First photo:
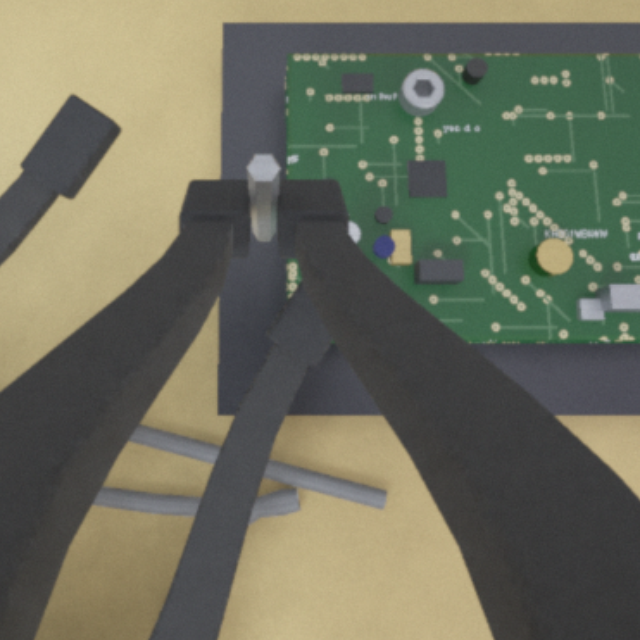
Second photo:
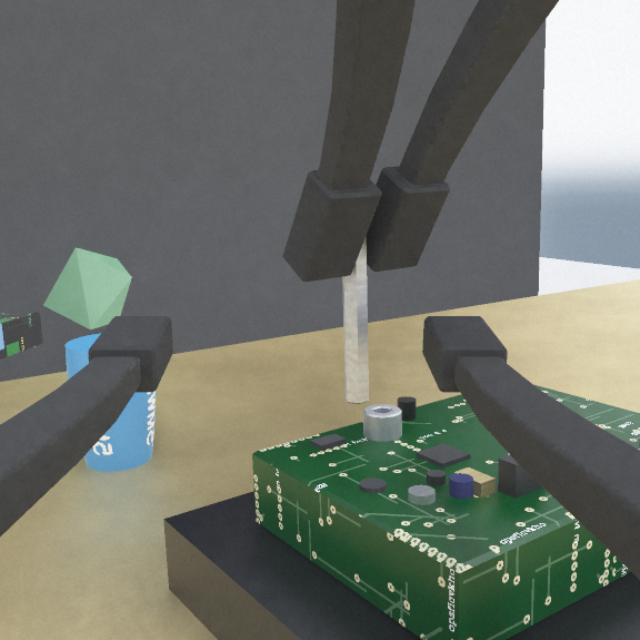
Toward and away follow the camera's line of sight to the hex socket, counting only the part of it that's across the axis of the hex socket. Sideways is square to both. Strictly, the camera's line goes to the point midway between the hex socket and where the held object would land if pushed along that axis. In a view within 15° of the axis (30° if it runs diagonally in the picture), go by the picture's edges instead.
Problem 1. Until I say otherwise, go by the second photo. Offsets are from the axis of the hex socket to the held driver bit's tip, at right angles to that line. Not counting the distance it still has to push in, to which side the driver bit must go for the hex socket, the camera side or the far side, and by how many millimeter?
To the far side, 51 mm.
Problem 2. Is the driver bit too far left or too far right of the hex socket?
left
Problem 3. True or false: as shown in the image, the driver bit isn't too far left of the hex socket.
False
